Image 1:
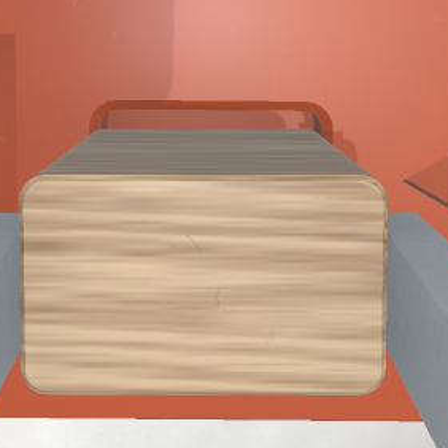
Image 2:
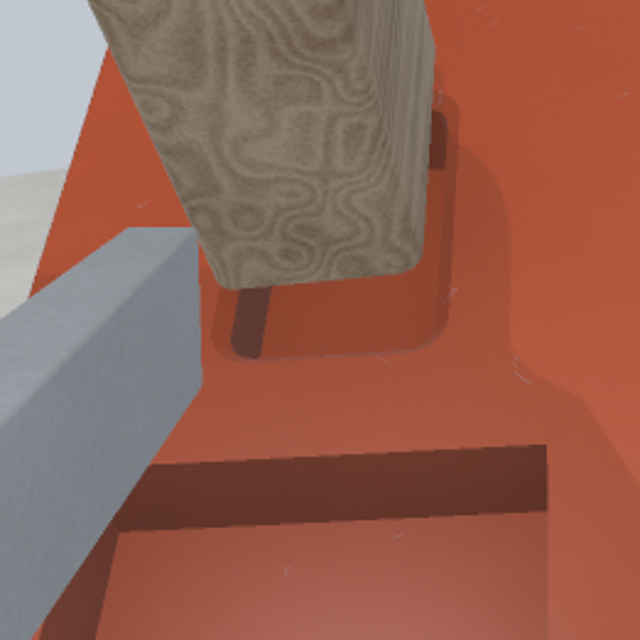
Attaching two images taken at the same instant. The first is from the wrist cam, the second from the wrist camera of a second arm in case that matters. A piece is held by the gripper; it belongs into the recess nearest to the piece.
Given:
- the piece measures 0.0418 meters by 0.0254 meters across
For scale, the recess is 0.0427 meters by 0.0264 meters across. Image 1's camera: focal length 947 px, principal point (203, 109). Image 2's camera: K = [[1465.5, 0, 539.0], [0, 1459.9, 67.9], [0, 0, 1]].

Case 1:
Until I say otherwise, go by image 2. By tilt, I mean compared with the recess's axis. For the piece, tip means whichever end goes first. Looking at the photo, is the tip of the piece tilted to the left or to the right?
To the right.
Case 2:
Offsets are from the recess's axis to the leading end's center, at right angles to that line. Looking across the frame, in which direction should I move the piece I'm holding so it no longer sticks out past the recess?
To the left.
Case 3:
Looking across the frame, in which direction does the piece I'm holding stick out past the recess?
To the right.
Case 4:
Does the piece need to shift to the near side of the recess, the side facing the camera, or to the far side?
far
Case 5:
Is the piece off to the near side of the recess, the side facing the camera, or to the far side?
near
